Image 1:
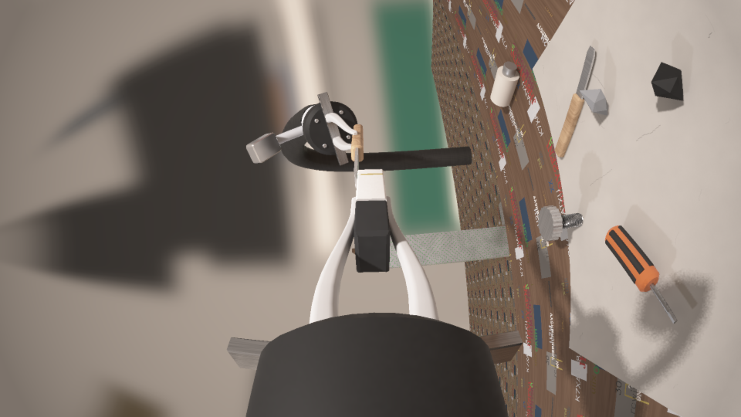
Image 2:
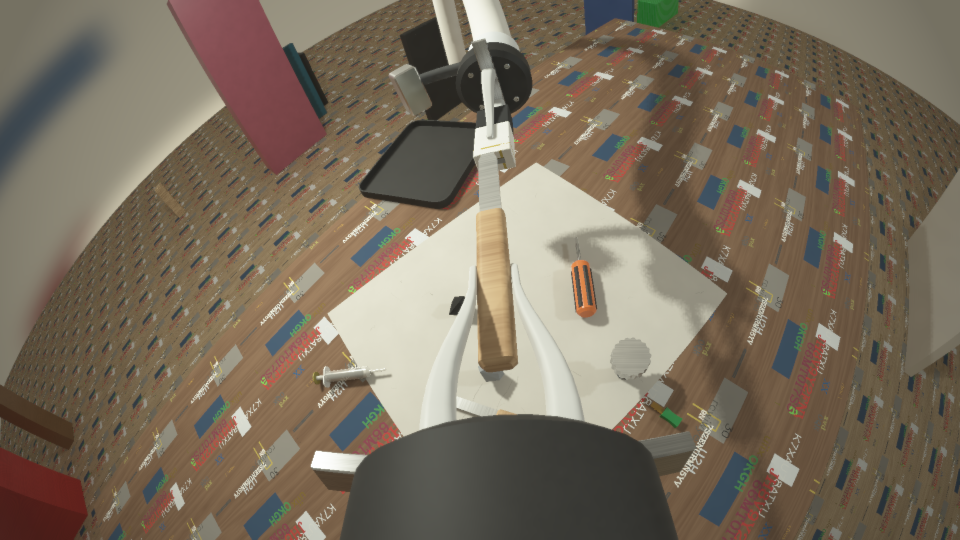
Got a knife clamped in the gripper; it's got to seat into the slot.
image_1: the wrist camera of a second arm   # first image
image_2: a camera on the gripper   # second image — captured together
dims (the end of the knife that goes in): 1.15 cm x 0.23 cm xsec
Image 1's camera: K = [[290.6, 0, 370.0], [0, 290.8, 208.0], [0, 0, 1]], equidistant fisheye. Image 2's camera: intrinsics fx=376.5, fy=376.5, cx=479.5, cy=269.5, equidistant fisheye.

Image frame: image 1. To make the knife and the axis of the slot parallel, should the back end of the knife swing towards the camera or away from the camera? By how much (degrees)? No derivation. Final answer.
Towards, 3 deg
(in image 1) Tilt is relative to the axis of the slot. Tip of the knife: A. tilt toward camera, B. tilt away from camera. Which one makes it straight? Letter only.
B
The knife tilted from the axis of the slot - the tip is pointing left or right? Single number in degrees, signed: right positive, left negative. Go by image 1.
1
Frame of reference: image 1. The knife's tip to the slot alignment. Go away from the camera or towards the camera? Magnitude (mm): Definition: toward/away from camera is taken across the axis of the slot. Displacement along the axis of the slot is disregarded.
Away, 1.6 mm
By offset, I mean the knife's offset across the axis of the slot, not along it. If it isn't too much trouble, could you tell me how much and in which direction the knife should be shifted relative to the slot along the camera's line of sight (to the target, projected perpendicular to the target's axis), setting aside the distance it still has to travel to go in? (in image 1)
1.6 mm away from the camera
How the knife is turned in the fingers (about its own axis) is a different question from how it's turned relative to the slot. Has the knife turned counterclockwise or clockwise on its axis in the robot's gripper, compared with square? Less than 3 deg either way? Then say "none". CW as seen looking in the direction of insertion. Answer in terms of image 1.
Counterclockwise
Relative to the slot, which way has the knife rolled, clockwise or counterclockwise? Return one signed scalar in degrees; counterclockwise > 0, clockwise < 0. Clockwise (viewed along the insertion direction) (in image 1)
-1
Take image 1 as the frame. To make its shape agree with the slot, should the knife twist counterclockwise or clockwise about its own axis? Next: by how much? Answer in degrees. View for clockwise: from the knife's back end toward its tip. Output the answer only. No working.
Counterclockwise, 1 deg
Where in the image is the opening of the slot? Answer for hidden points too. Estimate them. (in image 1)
(370, 187)
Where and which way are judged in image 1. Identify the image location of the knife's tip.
(356, 182)
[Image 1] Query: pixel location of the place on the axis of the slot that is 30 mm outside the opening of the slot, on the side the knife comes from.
(370, 167)
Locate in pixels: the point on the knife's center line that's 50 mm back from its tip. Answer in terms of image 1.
(357, 157)
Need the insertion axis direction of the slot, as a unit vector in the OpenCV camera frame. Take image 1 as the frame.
[0.01, 0.53, -0.85]
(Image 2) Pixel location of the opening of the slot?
(494, 162)
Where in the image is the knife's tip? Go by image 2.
(487, 153)
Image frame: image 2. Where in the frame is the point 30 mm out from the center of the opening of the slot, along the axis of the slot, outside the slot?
(494, 191)
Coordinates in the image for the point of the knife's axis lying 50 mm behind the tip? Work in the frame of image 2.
(490, 204)
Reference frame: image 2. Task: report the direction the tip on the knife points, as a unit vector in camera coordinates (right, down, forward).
[-0.02, -0.77, 0.64]
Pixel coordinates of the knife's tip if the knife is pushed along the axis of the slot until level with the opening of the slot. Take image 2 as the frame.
(487, 151)
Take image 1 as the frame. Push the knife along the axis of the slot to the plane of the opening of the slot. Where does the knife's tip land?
(355, 184)
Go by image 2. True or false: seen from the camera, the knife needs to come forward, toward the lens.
False
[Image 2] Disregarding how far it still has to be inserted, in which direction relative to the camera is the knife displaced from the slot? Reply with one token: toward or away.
toward
